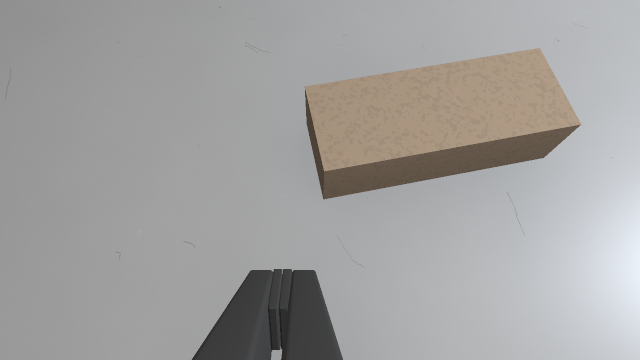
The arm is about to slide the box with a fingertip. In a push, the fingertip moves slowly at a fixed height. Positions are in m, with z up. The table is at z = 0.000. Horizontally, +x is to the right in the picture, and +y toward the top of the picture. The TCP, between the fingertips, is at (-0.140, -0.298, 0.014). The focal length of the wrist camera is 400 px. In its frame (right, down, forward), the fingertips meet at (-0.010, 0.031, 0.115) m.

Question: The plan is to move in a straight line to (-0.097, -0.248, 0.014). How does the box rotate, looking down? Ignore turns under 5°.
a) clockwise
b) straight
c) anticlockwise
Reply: a

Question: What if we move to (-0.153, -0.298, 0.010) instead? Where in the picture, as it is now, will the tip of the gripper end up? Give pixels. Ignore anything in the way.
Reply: (238, 291)

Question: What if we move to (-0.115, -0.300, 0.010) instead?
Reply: (368, 297)
